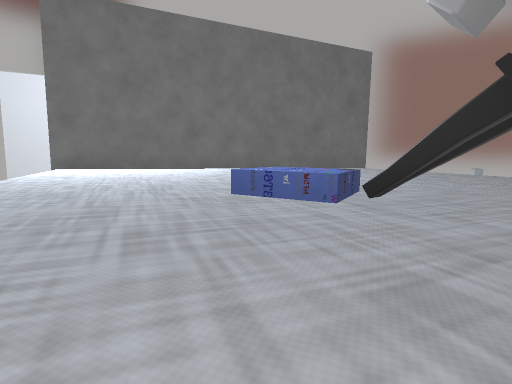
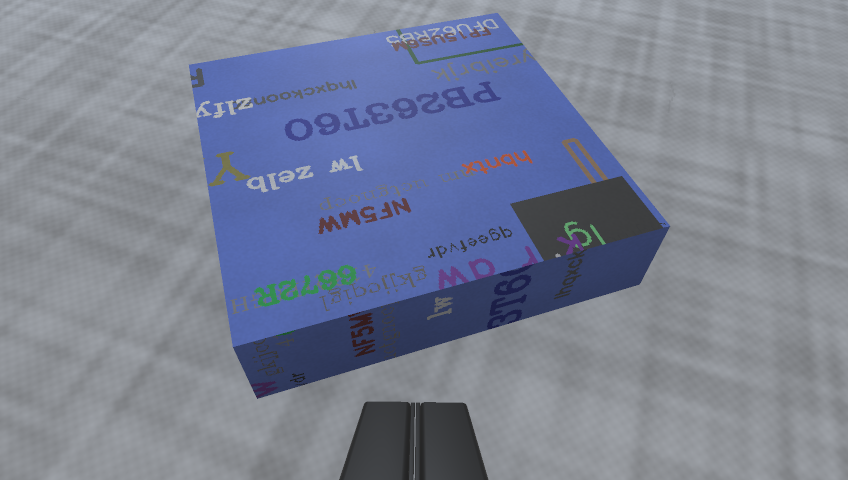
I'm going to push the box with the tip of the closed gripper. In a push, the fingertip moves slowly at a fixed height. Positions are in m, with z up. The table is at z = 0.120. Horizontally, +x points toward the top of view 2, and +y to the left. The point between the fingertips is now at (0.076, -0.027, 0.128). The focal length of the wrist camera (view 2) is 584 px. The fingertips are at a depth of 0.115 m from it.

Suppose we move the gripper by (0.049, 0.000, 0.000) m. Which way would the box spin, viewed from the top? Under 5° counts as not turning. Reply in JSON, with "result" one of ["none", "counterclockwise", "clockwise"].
{"result": "none"}
